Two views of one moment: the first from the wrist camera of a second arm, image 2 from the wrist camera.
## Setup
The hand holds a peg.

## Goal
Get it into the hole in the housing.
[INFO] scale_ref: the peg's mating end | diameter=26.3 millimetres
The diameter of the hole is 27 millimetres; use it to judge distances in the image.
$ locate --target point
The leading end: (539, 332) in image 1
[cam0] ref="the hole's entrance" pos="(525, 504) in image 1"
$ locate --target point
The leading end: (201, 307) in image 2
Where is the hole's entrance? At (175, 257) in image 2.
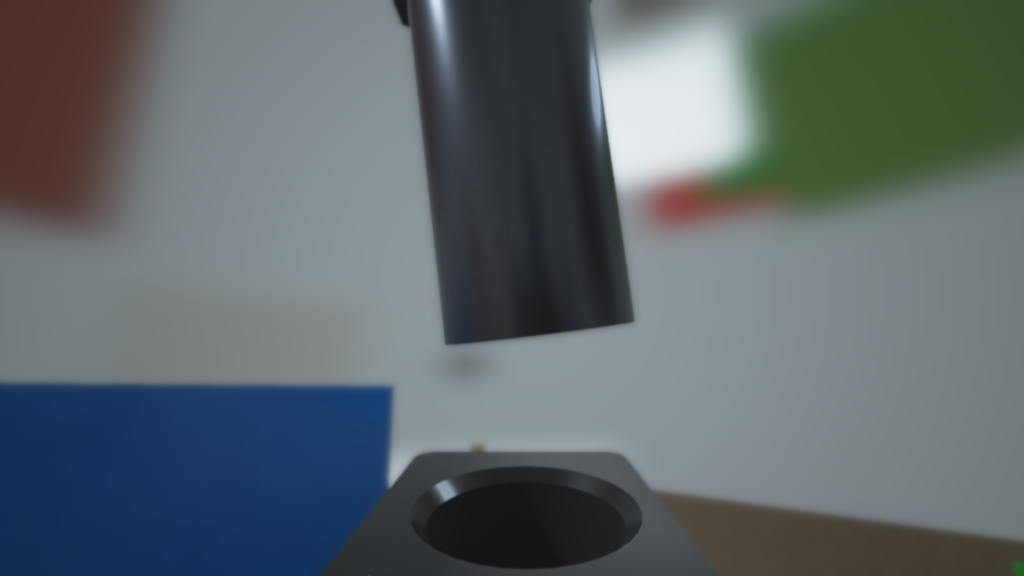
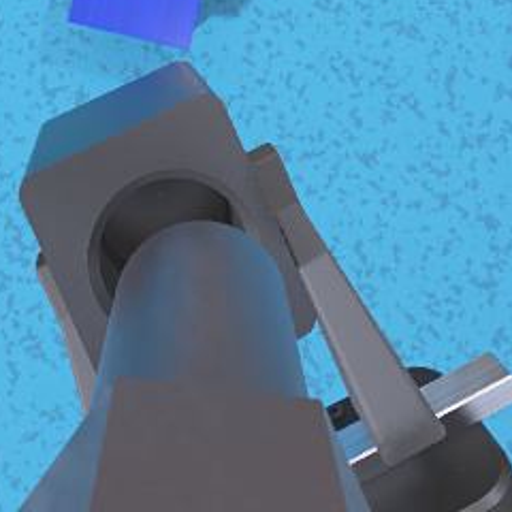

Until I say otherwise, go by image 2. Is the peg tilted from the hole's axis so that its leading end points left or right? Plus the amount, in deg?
7° right
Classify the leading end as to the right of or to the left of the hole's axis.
right
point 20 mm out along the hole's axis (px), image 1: (525, 358)
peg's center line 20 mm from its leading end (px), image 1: (521, 193)
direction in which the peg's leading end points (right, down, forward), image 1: [0.12, 0.99, -0.07]
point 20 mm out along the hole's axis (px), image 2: (185, 299)
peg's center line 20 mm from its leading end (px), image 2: (200, 374)
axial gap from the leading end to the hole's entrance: 23.6 mm
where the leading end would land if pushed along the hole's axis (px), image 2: (186, 256)
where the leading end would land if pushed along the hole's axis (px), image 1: (539, 506)
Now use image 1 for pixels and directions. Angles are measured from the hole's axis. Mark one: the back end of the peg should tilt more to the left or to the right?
right
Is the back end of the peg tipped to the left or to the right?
left
